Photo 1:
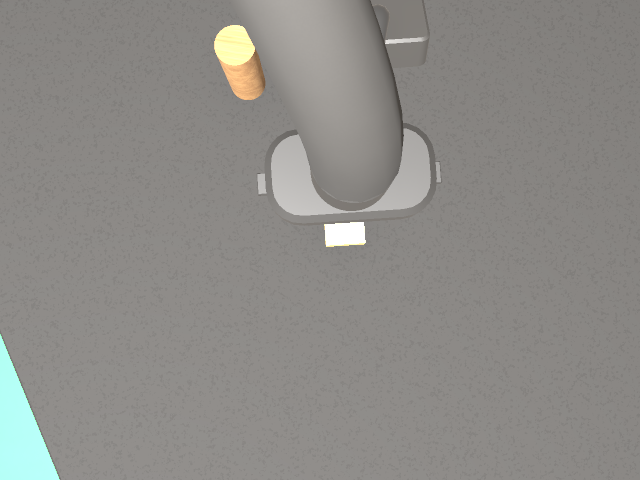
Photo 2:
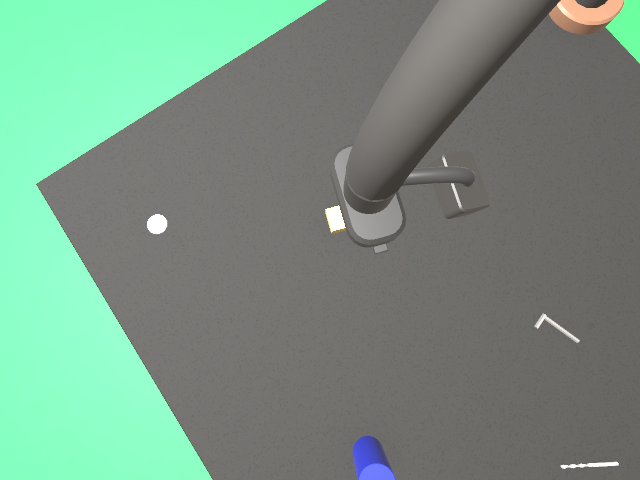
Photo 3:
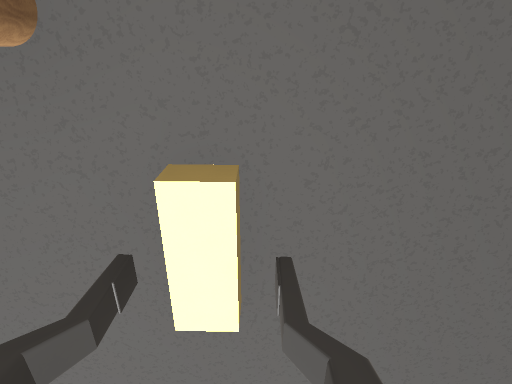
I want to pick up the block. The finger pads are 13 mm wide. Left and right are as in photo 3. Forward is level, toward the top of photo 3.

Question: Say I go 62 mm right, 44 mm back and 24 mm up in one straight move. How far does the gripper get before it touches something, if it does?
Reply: All the way
